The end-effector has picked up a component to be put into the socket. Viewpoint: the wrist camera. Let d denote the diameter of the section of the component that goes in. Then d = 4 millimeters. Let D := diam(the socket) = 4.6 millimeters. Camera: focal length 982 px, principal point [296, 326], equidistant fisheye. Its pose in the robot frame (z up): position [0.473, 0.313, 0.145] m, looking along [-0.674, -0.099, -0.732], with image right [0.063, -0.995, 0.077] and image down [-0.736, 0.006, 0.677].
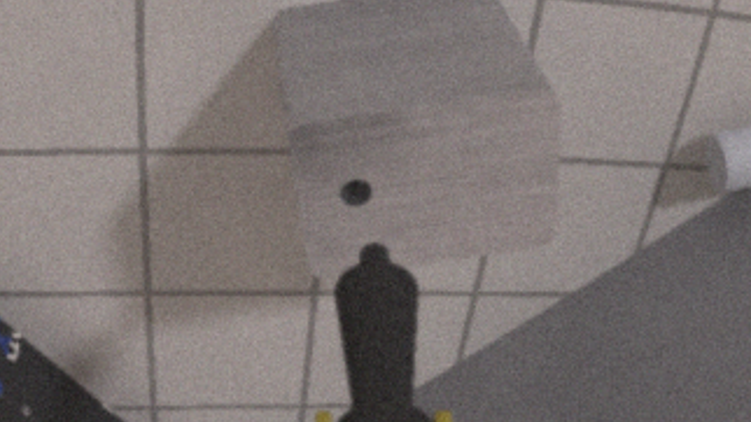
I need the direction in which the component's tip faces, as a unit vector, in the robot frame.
[0.00, -0.10, -0.99]
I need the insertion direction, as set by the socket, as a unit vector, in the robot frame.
[0.00, 0.00, -1.00]
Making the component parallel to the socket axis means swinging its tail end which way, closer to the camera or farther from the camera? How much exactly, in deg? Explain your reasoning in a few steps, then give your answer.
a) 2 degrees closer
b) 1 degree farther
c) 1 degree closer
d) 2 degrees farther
Tip at [374, 254]
20 mm back along its center line: [380, 363]
If it were straight, that would be at [398, 364]
The difference has a component of 3.9 px closer to the camera
At about 6.13 px/mm, that's 3.9 / 6.13 = 0.6 mm
Its tail end leans asin(0.6 / 20) = 2° that way, so its tip points farther from the camera
Answer: d
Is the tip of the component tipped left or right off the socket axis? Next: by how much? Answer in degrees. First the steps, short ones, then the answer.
Tip at [374, 254]
20 mm back along its center line: [380, 363]
If it were straight, that would be at [398, 364]
The difference has a component of 17.4 px left
At about 8.81 px/mm, that's 17.4 / 8.81 = 2.0 mm
Its tail end leans asin(2.0 / 20) = 6° that way, so its tip points right
Answer: 6 degrees right
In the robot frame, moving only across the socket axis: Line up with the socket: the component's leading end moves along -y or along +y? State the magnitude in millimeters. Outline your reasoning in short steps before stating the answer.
Move right ≈ -0.6 mm, along [0.28, -0.96, 0.00]
Move farther from the camera ≈ -1.8 mm, along [-0.96, -0.28, 0.00]
y: -0.6 × -0.96 + -1.8 × -0.28 = 1.1 mm
Answer: 1.1 mm +y
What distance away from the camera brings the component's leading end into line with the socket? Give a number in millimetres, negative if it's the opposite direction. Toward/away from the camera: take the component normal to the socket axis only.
-1.8
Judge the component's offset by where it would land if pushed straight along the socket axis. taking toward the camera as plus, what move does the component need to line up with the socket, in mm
+1.8 mm
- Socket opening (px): [356, 193]
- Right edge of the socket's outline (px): [372, 189]
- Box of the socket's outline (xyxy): [339, 179, 372, 206]
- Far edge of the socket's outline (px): [358, 206]
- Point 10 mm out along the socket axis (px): [365, 237]
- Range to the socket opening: 13.4 cm
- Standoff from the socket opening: 11.4 mm
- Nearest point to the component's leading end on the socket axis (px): [367, 244]
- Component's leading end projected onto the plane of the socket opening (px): [362, 203]
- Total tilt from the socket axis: 6 degrees
